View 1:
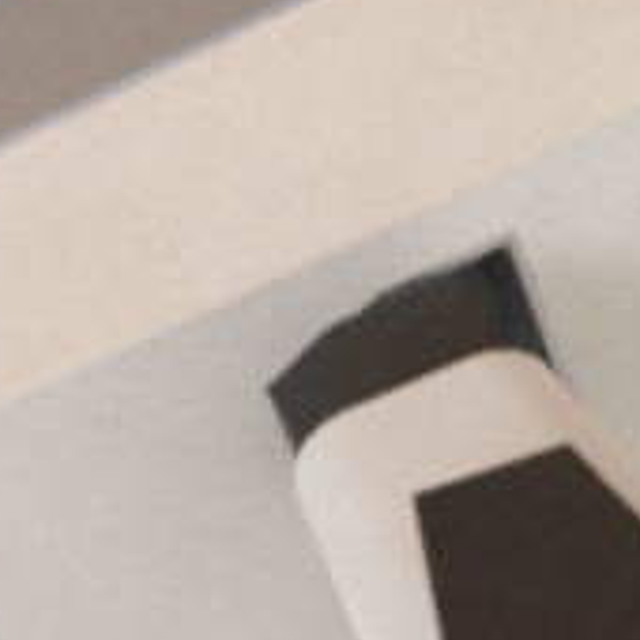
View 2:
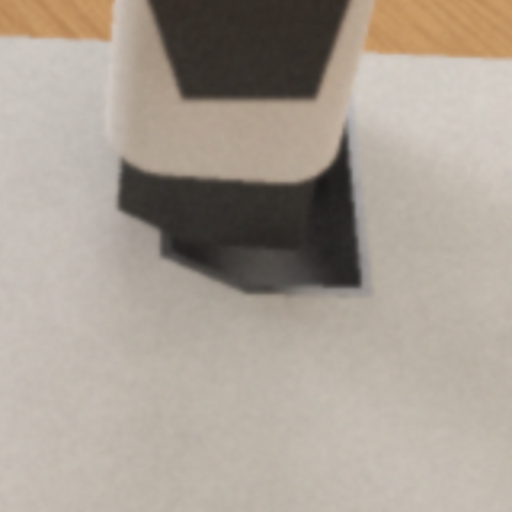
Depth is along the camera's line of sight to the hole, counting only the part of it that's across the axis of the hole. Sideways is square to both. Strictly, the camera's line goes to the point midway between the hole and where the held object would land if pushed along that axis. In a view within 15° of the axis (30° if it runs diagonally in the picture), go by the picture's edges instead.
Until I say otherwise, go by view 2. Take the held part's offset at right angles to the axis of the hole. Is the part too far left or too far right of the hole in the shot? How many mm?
Left, 4.8 mm
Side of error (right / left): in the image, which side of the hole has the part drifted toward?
Left
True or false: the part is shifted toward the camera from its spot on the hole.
False
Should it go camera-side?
Yes.
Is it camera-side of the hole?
No.
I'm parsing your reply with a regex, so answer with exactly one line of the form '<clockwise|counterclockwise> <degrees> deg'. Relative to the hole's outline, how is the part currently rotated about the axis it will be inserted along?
clockwise 2 deg
